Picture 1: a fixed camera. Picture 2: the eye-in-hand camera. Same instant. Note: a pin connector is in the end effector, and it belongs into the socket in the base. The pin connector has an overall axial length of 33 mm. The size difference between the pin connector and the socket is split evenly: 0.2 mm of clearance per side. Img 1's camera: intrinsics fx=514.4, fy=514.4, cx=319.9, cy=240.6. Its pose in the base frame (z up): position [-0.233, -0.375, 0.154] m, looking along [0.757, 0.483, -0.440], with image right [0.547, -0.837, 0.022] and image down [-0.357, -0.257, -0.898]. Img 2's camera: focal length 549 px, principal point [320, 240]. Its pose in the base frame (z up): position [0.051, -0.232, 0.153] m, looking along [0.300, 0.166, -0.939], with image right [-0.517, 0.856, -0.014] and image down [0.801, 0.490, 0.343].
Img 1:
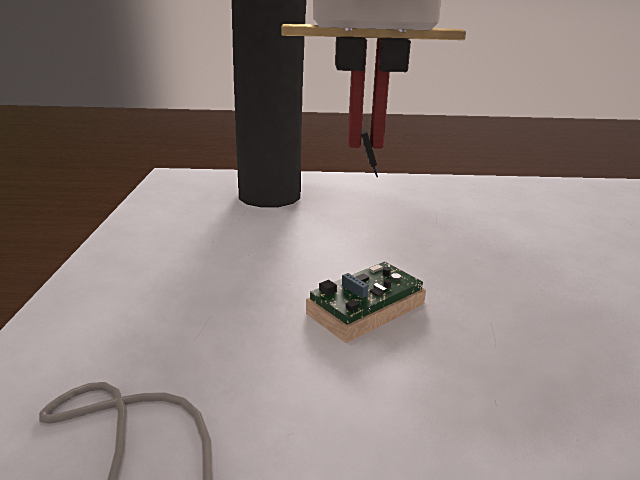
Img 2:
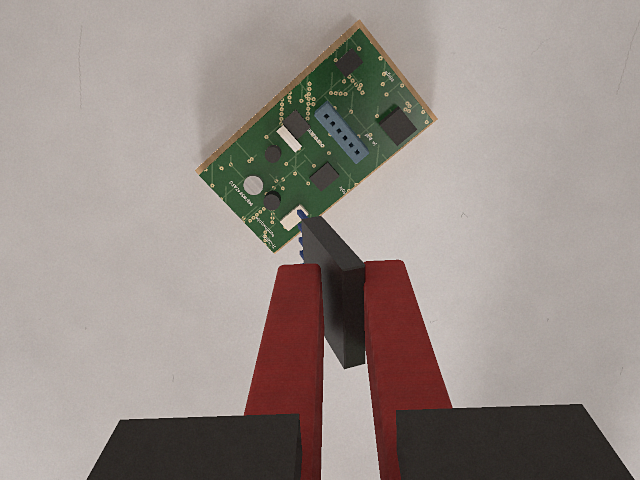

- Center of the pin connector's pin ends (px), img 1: [376, 174]
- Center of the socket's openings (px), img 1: [355, 279]
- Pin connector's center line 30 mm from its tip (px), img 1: [364, 135]
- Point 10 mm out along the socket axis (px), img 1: [355, 268]
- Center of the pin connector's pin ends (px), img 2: [301, 245]
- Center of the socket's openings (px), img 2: [342, 134]
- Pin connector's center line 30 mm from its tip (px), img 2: [348, 310]
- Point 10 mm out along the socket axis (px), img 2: [342, 139]
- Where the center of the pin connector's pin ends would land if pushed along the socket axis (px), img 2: [311, 168]
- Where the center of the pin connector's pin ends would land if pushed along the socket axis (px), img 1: [369, 272]
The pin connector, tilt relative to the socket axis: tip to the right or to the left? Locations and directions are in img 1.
Right
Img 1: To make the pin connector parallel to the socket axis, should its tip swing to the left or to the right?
Left
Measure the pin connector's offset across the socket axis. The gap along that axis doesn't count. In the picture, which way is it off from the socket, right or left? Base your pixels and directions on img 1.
right
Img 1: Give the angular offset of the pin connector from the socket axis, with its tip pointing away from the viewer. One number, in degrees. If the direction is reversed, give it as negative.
-4
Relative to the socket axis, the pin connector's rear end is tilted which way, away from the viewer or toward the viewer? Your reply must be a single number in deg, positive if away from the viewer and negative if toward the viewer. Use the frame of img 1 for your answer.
4
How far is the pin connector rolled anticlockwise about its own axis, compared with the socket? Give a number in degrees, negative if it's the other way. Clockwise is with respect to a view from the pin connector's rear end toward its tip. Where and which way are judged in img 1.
-38
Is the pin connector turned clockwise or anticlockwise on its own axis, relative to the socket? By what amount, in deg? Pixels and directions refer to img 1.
Clockwise, 38 deg
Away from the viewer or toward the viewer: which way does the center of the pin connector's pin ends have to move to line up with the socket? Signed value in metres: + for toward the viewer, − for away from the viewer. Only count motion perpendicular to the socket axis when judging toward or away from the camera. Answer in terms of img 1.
0.014
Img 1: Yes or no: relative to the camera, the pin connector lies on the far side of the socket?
Yes
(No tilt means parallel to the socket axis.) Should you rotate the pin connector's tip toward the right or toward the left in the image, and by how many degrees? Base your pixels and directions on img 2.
Toward the right, 20°
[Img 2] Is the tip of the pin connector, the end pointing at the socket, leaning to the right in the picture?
No
